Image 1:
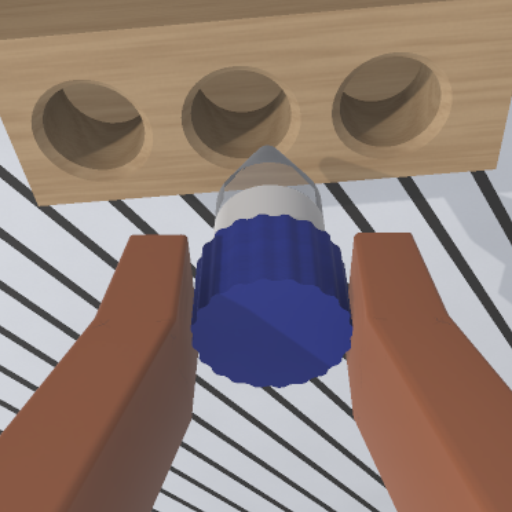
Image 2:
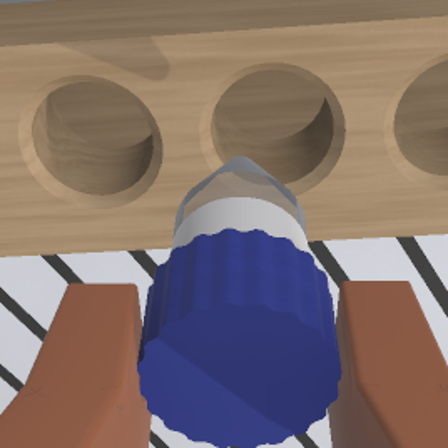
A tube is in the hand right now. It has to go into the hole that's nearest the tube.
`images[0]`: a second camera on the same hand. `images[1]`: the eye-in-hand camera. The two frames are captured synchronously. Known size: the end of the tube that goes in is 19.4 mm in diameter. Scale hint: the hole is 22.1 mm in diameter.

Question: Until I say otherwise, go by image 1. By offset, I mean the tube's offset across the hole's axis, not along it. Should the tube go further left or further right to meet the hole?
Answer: left

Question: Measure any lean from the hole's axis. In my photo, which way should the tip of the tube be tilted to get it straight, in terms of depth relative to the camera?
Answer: Toward the camera

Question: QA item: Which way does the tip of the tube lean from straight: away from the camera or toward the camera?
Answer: The tip leans 3° away from the camera.

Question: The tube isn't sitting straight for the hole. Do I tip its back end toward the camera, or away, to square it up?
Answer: Away
